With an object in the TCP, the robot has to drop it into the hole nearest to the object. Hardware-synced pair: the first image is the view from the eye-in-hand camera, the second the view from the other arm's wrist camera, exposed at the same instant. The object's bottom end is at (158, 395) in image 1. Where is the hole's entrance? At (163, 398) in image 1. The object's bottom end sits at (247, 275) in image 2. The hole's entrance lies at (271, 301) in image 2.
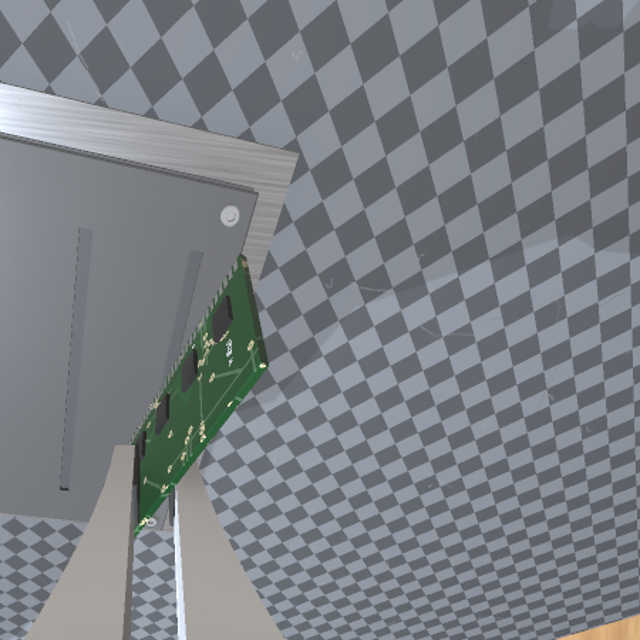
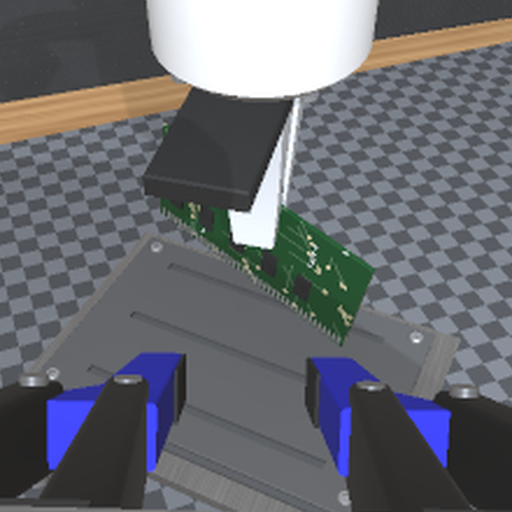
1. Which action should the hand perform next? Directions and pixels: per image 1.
Tilt the object's tail end 4° to the right and 8° nearer to the camera, pivoting on its leading end. Twist it 14° anticlockwise, as seen from its tail end. Shift the object 1.2 mm to the right and 8.7 mm further from the camera. Then guide it straight in.

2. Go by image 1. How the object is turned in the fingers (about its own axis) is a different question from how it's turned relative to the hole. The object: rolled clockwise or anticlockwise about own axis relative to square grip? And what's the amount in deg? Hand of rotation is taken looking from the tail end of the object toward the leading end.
25° clockwise
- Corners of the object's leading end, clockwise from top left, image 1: (234, 261), (241, 264), (109, 481), (105, 480)
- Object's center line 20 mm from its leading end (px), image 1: (156, 446)
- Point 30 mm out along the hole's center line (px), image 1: (168, 458)
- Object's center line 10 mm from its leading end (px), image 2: (251, 257)
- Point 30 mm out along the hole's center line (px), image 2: (274, 239)
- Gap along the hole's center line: 12.7 mm
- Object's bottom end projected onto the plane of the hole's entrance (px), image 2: (247, 300)
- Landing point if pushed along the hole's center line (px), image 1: (157, 373)
